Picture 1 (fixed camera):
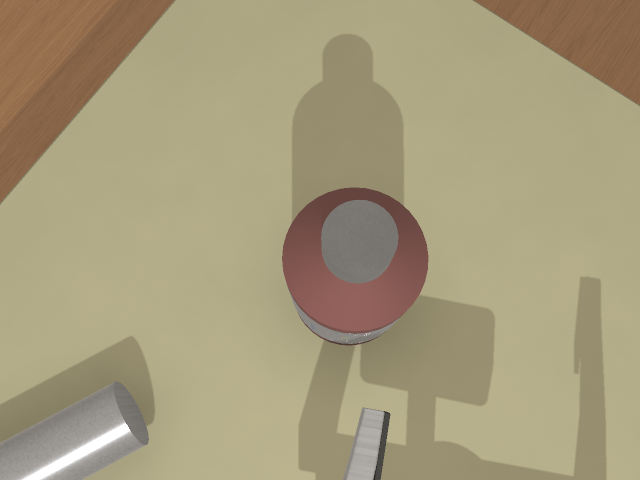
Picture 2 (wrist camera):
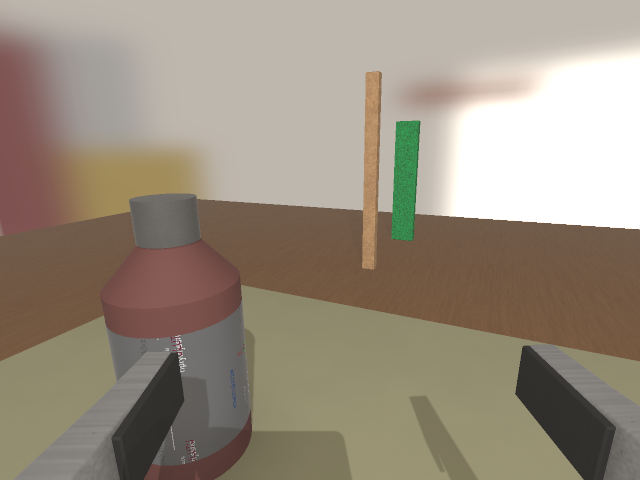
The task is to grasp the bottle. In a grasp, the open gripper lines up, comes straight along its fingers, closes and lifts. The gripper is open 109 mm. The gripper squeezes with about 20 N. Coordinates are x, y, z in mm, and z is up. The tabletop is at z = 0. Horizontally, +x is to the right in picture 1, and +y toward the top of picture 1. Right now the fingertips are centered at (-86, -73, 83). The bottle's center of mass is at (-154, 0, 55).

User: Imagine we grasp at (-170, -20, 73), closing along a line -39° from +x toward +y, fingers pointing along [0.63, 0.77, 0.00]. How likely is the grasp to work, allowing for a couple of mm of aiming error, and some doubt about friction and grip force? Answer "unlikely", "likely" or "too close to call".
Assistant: unlikely
